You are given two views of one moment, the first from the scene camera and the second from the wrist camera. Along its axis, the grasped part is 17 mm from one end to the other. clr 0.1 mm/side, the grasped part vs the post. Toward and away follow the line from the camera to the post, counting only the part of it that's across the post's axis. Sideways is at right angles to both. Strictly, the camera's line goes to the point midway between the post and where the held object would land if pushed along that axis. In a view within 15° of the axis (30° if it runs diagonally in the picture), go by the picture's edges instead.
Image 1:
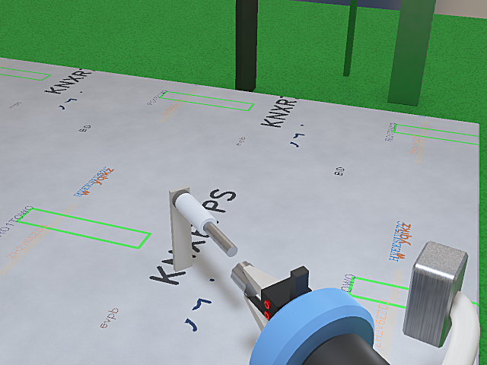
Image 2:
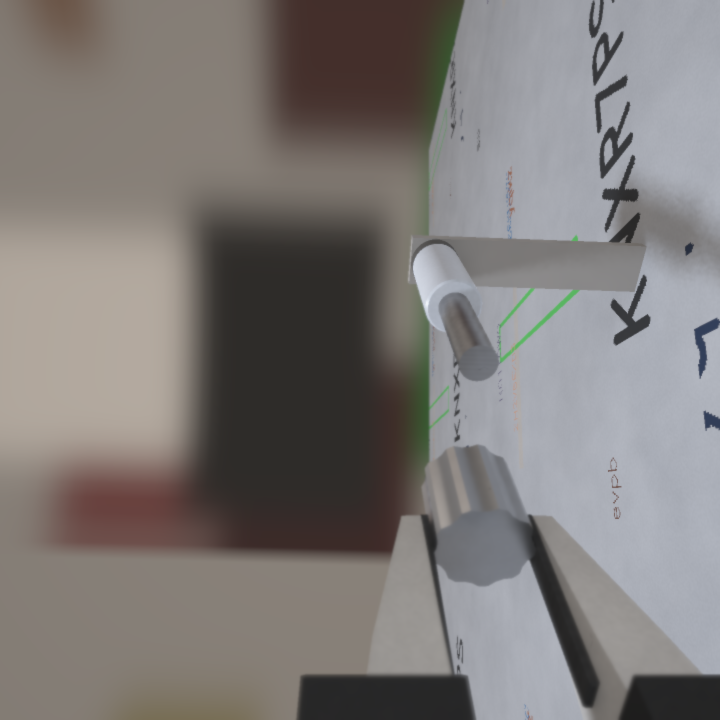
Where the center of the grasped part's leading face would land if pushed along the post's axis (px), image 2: (444, 403)
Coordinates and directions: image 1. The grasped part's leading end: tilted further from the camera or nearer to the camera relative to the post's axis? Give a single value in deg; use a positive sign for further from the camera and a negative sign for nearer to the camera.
0
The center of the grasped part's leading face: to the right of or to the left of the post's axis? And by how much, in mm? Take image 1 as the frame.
5.0 mm left
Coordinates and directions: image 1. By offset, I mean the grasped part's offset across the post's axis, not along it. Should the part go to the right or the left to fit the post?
It should go to the right.
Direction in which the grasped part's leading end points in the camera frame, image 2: [0.00, -0.45, 0.89]
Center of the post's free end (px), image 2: (478, 363)
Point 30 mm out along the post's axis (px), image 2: (512, 440)
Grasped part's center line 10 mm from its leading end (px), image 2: (475, 517)
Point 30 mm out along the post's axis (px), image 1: (255, 275)
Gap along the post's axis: 27.8 mm
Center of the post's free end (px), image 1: (232, 251)
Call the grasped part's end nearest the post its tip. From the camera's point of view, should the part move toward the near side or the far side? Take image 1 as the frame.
Toward the far side.
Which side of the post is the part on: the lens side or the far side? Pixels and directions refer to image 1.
the lens side
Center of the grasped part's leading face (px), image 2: (465, 479)
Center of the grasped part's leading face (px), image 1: (240, 271)
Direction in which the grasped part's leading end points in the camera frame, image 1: [-0.52, -0.44, 0.73]
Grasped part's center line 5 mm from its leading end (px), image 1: (244, 275)
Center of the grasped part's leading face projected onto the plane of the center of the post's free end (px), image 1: (219, 248)
